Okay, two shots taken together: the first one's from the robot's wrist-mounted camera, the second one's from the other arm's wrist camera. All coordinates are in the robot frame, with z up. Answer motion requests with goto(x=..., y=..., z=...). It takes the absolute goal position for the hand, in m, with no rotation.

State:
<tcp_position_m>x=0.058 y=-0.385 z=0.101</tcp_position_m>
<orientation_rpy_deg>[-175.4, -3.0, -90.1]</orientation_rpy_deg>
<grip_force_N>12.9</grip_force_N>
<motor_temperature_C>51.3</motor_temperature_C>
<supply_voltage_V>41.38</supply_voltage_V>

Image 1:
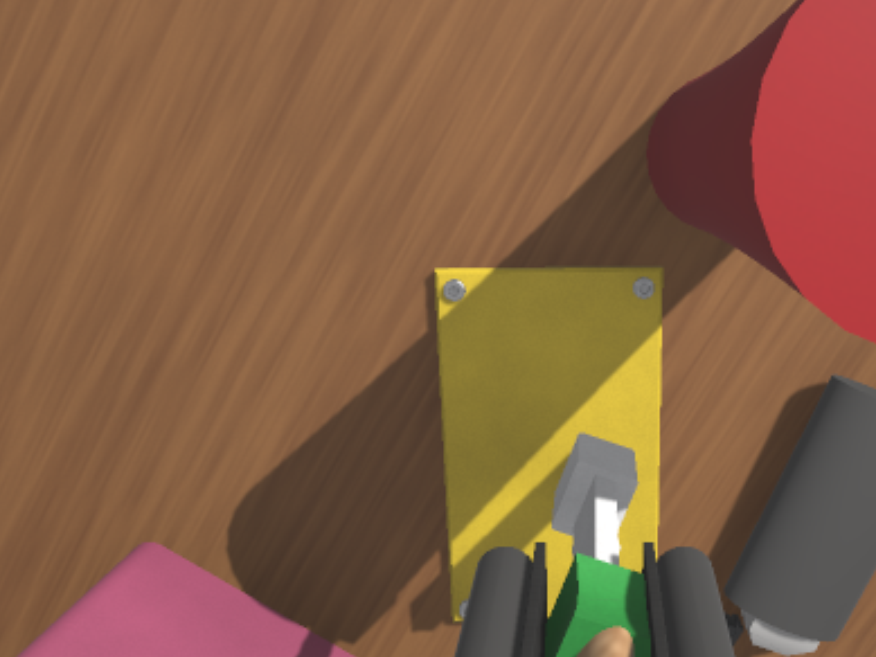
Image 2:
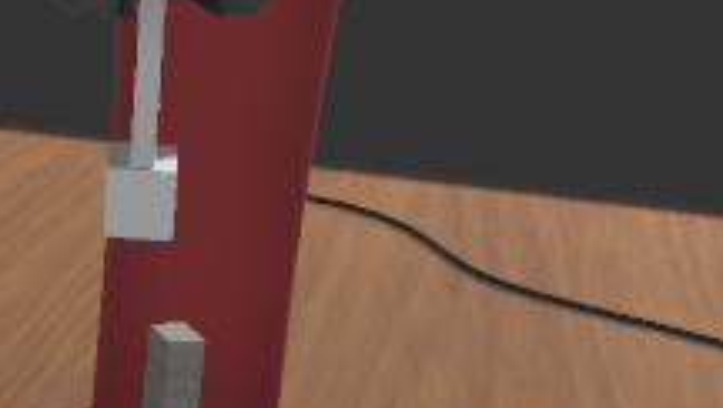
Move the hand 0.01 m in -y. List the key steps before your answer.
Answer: Now at x=0.058 y=-0.385 z=0.101
Move by x=0.000 y=-0.010 z=0.000
x: 0.058 + 0.000 = 0.058
y: -0.385 - 0.010 = -0.395
z: 0.101 + 0.000 = 0.101
Final answer: goto(x=0.058, y=-0.395, z=0.101)

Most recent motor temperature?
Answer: 51.3 C
